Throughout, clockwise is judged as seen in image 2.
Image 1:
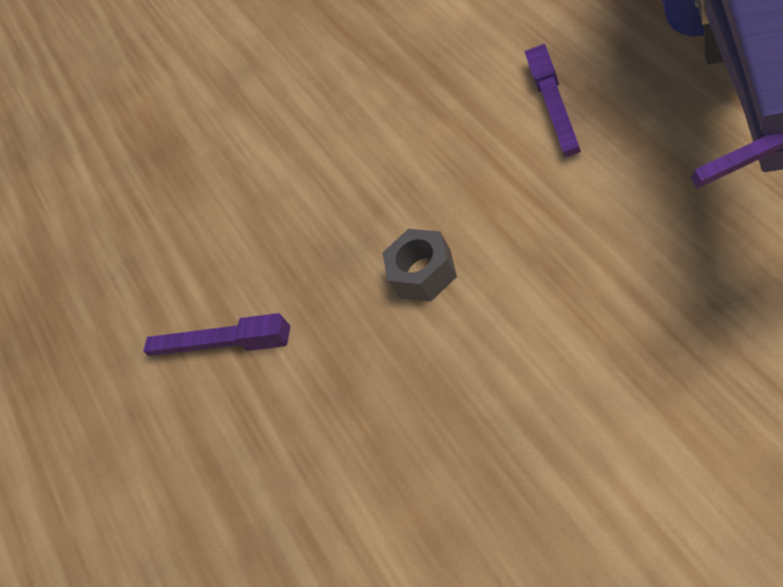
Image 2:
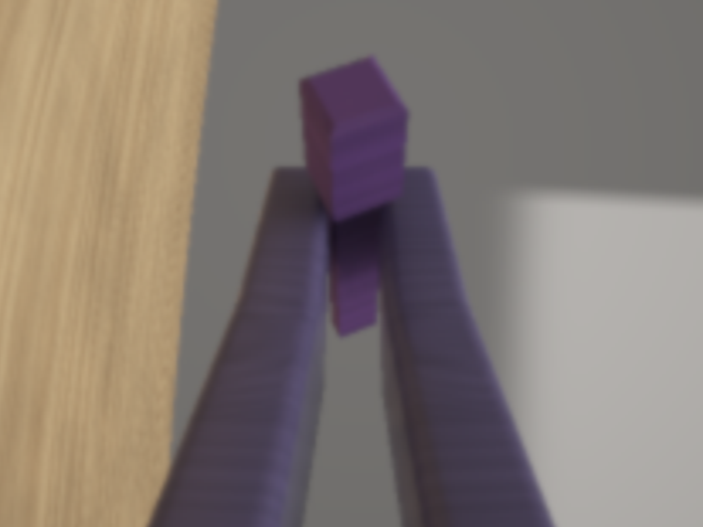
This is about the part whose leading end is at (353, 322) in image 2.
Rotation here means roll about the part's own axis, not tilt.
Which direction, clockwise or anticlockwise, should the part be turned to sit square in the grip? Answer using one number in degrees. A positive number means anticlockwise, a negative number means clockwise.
-24
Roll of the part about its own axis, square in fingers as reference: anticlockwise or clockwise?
anticlockwise
